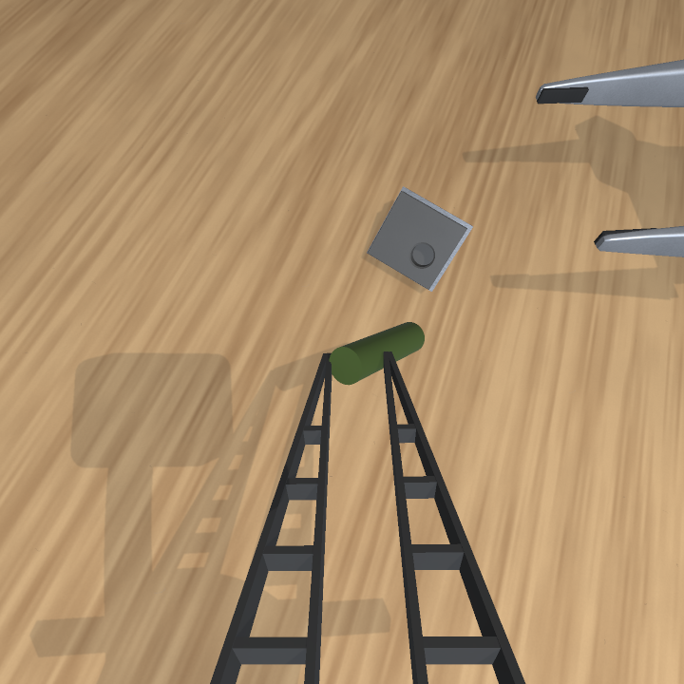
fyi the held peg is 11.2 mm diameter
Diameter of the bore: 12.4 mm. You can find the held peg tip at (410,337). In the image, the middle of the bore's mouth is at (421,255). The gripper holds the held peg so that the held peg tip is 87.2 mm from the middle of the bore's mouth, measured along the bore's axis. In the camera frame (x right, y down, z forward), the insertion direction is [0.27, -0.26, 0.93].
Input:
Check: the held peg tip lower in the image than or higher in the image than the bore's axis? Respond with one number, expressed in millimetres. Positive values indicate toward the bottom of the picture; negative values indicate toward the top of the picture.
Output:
+22.2
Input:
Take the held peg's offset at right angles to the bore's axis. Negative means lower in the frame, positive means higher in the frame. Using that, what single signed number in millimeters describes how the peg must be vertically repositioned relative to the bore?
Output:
+22.2 mm
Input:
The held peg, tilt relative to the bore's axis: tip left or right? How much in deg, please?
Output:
18 degrees right
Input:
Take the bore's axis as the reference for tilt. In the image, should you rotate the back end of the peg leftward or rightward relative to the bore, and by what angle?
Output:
Rightward, 18°
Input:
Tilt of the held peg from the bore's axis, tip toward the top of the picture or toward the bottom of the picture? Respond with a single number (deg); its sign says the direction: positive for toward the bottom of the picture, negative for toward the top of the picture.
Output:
+2
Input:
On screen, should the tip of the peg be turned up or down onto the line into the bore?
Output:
up
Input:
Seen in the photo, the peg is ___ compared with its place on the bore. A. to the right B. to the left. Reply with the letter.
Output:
A
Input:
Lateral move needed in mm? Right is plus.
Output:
-5.5 mm
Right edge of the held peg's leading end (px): (424,339)
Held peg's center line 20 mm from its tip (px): (384,348)
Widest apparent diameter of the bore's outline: 23 px
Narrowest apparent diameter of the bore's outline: 23 px
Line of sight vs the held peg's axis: 28 degrees
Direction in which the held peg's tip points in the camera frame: [0.56, -0.20, 0.81]
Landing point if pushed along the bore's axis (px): (429,296)
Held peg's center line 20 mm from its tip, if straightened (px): (402,352)
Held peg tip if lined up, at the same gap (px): (397,275)
